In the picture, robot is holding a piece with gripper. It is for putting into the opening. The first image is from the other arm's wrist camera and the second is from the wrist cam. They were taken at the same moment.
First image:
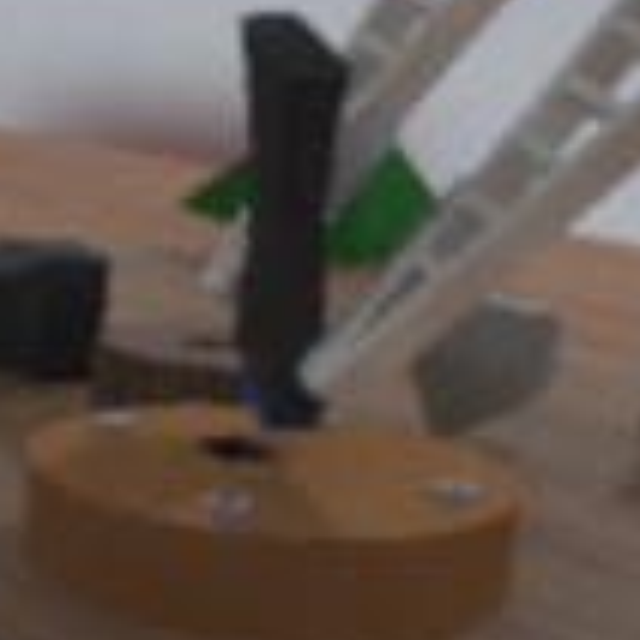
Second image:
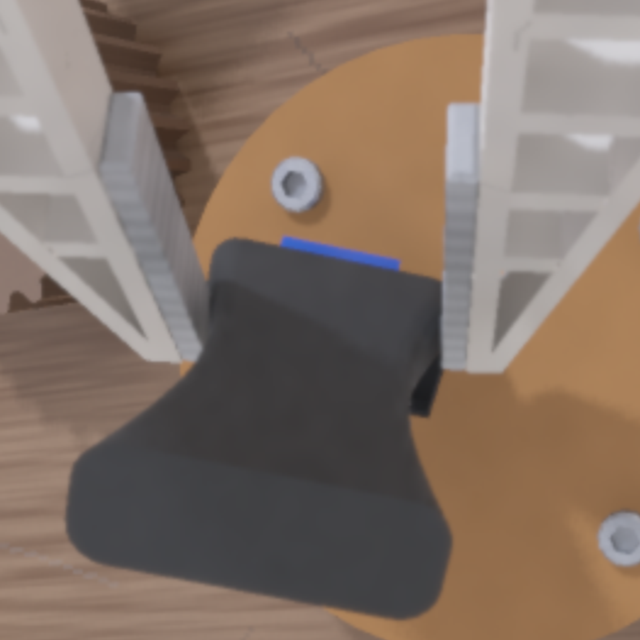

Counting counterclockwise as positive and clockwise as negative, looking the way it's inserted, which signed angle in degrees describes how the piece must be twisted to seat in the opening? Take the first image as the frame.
8°

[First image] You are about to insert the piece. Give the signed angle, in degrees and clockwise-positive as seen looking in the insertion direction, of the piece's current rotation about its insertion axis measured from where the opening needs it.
+8°

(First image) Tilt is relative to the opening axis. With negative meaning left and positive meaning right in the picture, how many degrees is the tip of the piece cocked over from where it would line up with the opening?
3°

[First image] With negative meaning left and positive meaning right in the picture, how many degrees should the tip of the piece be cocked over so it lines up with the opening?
-3°

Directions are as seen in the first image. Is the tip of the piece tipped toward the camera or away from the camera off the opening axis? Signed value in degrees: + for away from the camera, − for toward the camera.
20

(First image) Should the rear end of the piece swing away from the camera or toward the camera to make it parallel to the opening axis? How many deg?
20° away

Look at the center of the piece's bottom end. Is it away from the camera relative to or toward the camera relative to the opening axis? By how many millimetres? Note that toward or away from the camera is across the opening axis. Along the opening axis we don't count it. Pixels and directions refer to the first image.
9.0 mm away
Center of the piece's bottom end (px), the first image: (279, 411)
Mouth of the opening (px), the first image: (232, 448)
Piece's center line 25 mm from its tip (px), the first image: (284, 256)
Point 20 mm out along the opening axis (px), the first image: (244, 306)
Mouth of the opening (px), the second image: (387, 370)
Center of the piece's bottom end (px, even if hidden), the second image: (336, 280)
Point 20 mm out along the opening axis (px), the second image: (319, 400)
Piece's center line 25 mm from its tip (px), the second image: (310, 364)
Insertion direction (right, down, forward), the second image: [0.28, -0.15, 0.95]
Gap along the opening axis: 3.8 mm
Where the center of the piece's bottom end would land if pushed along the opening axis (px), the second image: (348, 278)
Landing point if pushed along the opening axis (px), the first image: (277, 436)

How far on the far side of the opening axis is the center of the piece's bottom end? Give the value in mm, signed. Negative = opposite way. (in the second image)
1.1

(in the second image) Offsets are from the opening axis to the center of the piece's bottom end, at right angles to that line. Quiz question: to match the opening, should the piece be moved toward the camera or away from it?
Toward it
